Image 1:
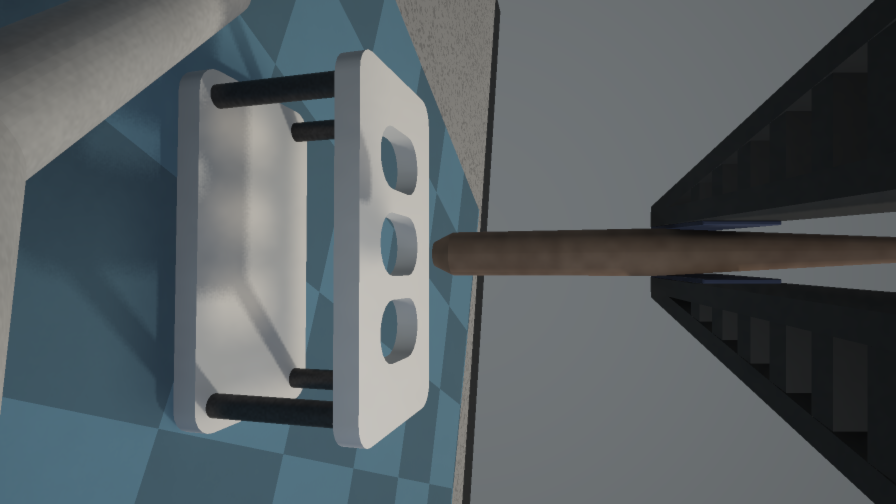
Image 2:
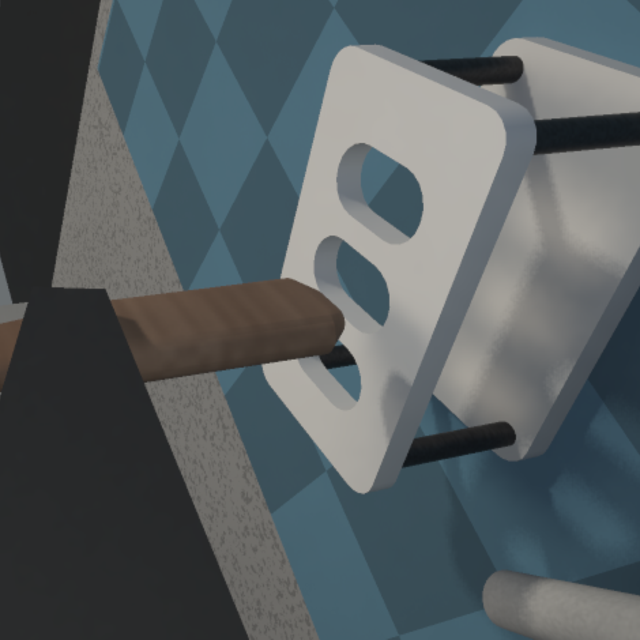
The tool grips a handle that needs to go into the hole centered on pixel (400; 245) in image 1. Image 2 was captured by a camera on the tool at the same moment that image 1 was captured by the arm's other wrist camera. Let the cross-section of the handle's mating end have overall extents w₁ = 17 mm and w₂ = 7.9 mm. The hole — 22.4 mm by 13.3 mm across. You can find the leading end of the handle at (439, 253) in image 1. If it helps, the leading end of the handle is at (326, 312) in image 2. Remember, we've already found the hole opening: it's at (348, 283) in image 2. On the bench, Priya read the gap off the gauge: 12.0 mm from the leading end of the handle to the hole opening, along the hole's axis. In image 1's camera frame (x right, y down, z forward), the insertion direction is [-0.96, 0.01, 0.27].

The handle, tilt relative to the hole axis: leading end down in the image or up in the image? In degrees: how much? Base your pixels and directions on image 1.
0°
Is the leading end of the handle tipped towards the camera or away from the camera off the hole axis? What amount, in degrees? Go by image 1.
0°
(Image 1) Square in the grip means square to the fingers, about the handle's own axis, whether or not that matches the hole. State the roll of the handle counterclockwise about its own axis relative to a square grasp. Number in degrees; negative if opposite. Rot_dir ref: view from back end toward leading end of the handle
0
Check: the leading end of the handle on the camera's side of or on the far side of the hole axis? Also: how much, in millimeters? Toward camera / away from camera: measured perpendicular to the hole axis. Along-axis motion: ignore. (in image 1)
10.3 mm to the camera's side
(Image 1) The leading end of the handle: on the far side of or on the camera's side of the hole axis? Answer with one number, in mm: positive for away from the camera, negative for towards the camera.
-10.3
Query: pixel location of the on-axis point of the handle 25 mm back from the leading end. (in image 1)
(572, 252)
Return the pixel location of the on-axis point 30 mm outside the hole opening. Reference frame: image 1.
(539, 242)
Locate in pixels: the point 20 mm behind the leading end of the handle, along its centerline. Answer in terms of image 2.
(217, 327)
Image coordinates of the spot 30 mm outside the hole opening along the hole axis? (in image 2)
(199, 303)
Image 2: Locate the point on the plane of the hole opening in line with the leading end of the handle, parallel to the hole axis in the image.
(387, 303)
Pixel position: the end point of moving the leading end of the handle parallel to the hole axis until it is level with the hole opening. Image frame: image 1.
(382, 254)
